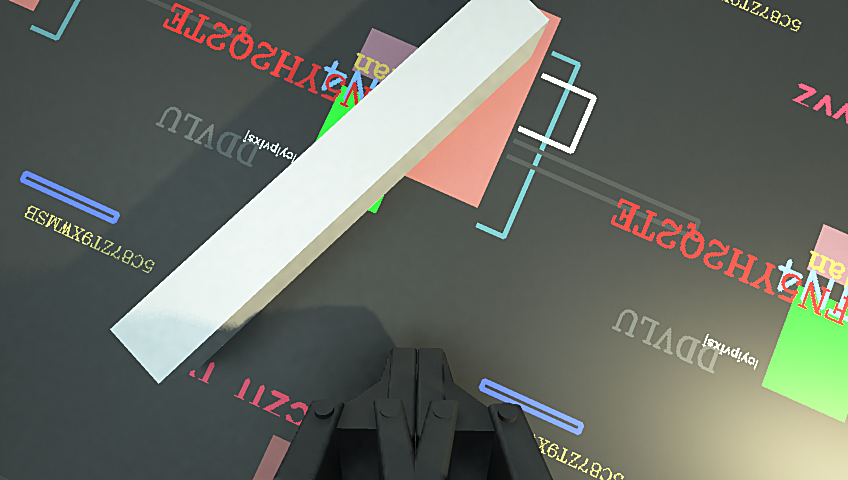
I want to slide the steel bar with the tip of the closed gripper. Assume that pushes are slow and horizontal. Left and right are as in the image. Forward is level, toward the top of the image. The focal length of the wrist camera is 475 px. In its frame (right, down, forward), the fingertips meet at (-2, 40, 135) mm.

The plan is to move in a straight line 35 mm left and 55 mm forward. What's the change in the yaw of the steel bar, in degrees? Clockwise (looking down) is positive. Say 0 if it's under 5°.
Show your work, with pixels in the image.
The push goes from (416, 379) to (296, 187).
In the image, it goes mostly up.
The center of mass is at (343, 178).
The push's line passes left of the center of mass.
Pushing up, left of the center of mass, turns it clockwise.
Answer: 23

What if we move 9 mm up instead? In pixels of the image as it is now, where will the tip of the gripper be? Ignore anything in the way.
(416, 386)

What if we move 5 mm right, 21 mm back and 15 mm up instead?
(436, 479)
